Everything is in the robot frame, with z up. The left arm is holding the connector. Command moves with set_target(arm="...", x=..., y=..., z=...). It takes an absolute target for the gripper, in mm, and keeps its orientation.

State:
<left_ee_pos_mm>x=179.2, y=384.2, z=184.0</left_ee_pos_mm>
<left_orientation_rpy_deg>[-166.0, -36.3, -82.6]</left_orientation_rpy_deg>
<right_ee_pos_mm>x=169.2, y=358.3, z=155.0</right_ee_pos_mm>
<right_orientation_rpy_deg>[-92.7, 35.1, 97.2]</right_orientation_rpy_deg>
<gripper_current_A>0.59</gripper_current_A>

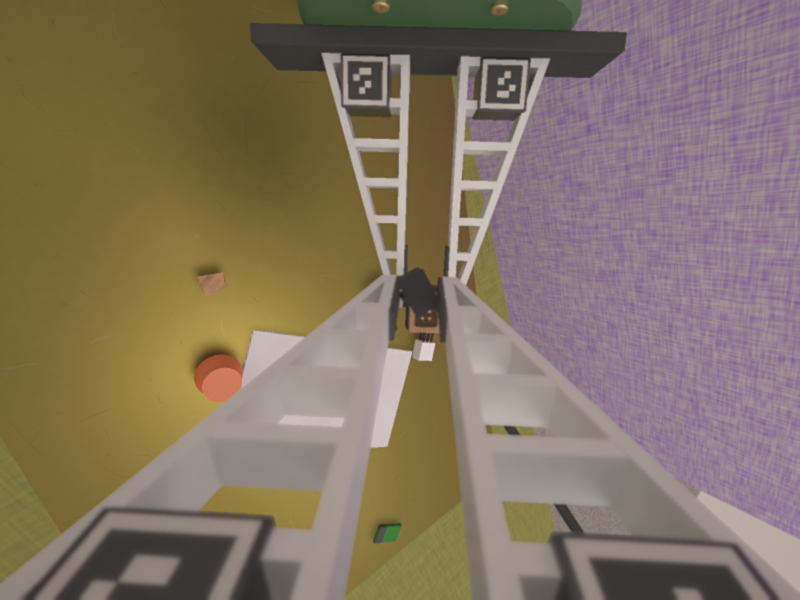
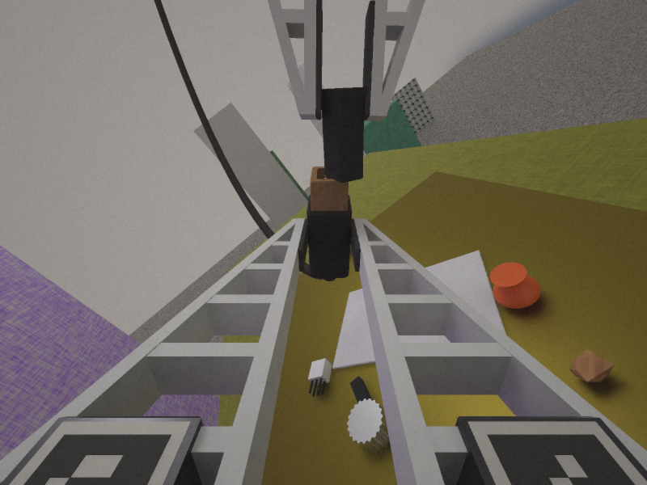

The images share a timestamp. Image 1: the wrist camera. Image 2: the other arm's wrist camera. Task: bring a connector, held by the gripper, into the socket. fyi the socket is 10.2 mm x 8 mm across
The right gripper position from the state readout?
x=169.2, y=358.3, z=155.0

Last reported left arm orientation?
[-166.0, -36.3, -82.6]
